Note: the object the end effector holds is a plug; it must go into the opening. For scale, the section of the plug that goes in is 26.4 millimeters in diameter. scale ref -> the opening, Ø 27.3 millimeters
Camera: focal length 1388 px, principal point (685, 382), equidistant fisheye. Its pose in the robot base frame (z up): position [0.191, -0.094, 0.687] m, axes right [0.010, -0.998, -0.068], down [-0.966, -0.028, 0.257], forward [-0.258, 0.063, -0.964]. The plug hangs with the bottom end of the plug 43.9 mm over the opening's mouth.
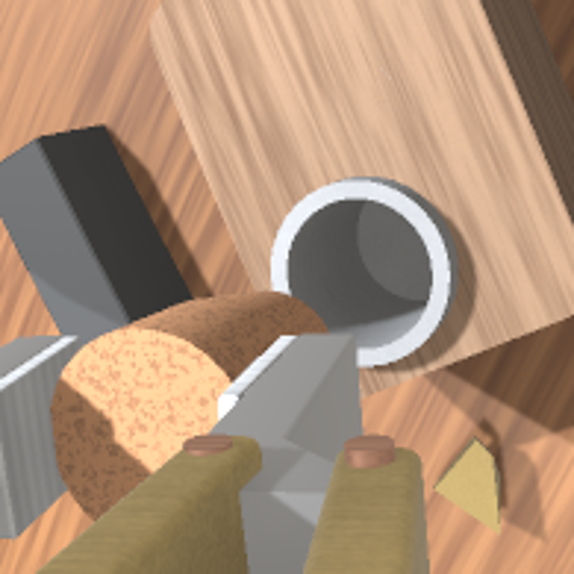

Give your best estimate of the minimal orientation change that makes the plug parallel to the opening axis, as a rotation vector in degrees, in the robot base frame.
[0, 0, 0]
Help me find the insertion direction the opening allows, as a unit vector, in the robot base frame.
[0.00, 0.00, -1.00]
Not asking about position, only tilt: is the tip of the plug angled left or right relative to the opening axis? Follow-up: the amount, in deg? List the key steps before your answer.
Tip at (272, 356)
30 mm back along its center line: (191, 412)
If it were straight, that would be at (192, 412)
The difference has a component of 0.2 px left
At about 6.98 px/mm, that's 0.2 / 6.98 = 0.0 mm
Its rear end leans asin(0.0 / 30) = 0° that way
So: 0 degrees
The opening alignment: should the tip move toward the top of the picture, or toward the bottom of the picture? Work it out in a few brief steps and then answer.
Tip at (272, 356), opening at (358, 274)
Gap along the axis ≈ 43.9 mm
Pushed straight in, it lands at (358, 297)
Its miss has a component of 22.9 px toward the bottom of the picture
Scale that way ≈ 5.55 px/mm
Offset = 22.9 / 5.55 = 4.1 mm
So: up
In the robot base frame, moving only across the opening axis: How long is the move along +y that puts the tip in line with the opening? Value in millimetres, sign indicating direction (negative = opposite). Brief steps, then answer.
Move right ≈ 0.3 mm, along [0.01, -1.00, 0.00]
Move toward the bottom of the picture ≈ -4.1 mm, along [-1.00, -0.01, 0.00]
y: 0.3 × -1.0 + -4.1 × -0.01 = -0.3 mm
So: -0.3
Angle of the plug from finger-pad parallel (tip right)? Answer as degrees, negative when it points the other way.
4
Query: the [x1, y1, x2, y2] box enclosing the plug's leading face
[211, 290, 335, 420]
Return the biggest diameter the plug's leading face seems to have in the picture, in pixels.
133
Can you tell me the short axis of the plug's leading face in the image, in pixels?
120
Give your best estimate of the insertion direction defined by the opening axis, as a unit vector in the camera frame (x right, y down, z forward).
[0.07, -0.26, 0.96]
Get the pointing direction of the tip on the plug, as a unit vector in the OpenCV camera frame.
[0.07, -0.26, 0.96]
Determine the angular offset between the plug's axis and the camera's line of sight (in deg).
25
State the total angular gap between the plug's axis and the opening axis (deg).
0
